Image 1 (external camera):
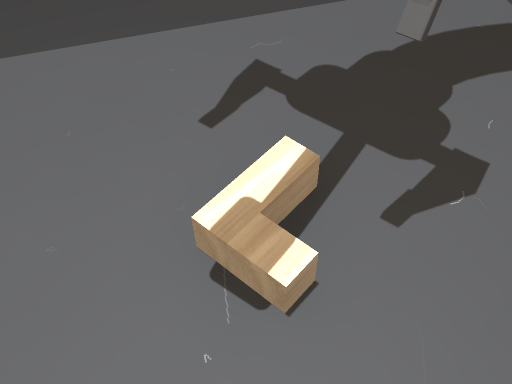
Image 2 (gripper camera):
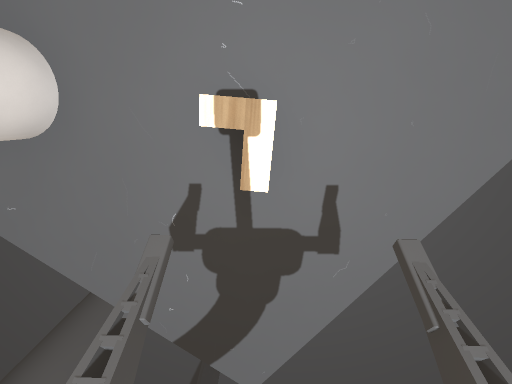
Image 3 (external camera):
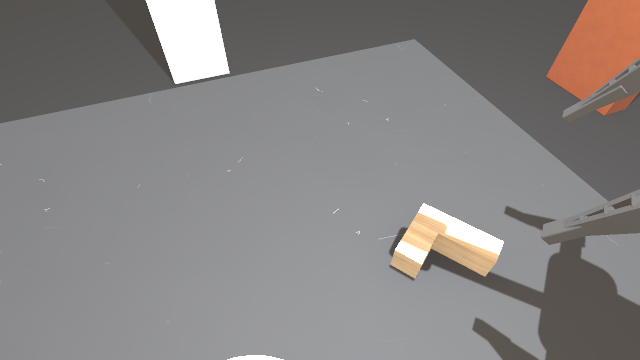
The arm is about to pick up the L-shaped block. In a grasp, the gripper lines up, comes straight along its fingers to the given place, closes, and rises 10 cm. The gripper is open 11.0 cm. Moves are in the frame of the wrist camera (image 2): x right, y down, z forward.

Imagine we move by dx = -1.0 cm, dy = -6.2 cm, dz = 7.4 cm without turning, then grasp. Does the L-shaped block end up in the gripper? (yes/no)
yes
